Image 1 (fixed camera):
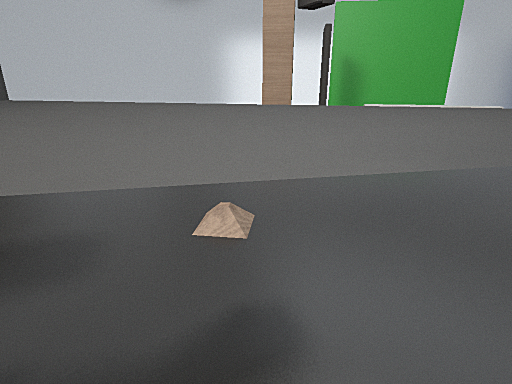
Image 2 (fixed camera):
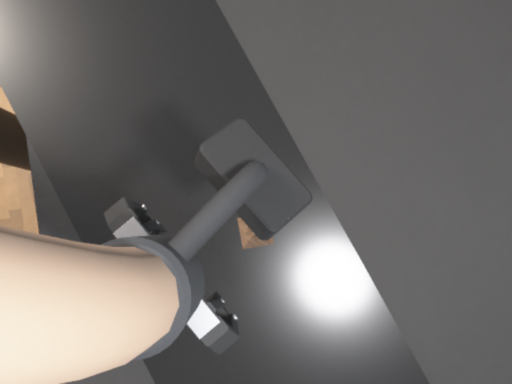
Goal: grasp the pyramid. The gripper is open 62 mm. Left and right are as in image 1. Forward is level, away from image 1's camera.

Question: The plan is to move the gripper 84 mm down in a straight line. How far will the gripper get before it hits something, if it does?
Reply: All the way
